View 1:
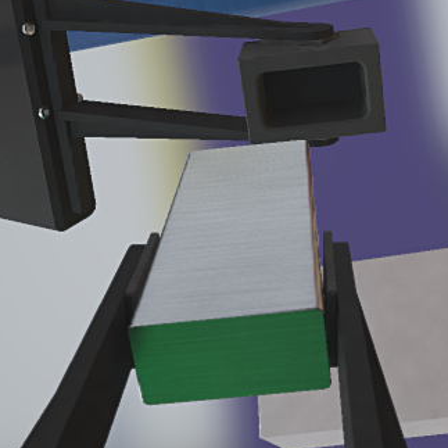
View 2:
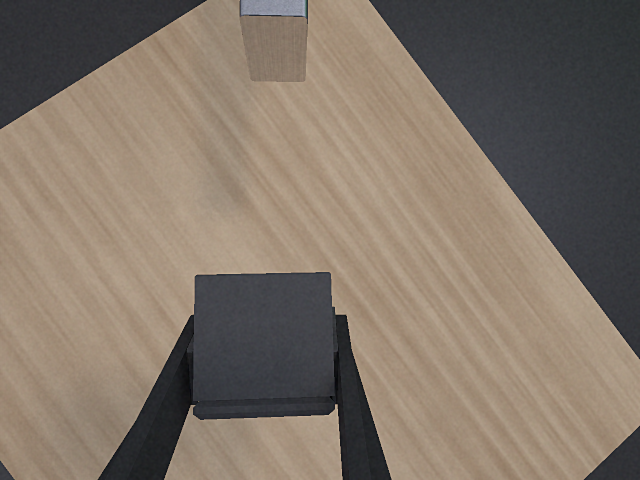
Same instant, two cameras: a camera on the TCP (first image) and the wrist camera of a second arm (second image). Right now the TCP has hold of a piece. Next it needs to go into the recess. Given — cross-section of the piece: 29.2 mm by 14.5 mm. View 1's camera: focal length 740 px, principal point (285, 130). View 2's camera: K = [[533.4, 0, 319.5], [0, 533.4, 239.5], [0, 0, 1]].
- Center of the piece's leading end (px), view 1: (251, 173)
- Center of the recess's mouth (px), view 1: (313, 96)
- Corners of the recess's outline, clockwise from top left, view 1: (256, 74), (363, 61), (368, 118), (264, 130)
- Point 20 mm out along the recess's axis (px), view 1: (314, 114)
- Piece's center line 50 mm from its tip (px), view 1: (239, 278)
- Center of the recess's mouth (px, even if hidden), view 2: (267, 282)
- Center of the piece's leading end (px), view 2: (275, 52)
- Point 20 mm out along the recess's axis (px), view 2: (266, 204)
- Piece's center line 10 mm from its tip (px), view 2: (276, 14)
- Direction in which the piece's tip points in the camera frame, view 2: [0.00, 0.98, -0.19]
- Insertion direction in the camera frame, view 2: [0.03, 0.98, -0.17]
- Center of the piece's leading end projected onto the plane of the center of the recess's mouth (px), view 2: (279, 275)
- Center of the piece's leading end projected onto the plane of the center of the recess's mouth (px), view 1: (261, 112)
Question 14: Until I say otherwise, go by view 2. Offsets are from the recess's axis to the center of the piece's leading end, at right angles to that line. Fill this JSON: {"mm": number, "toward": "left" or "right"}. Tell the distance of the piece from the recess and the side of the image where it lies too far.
{"mm": 2.8, "toward": "right"}
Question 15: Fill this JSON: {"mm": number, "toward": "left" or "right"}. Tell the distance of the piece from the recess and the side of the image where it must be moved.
{"mm": 2.8, "toward": "left"}
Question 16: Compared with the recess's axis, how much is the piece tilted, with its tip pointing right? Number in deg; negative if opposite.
-1
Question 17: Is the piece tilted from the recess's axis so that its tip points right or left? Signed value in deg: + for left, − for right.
1
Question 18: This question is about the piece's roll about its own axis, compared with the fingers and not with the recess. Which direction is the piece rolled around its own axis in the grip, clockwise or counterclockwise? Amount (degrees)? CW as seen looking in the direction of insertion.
Counterclockwise, 5 deg
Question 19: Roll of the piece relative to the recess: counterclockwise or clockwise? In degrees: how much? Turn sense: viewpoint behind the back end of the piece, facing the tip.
Clockwise, 1 deg
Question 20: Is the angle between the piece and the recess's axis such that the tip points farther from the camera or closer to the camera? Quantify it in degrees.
Closer, 1 deg
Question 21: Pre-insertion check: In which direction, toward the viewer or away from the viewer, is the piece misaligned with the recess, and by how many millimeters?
Toward the viewer, 16.5 mm
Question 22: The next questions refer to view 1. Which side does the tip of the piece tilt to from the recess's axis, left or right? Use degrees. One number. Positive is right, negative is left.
-1
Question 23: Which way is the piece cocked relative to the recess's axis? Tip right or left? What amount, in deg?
Left, 1 deg
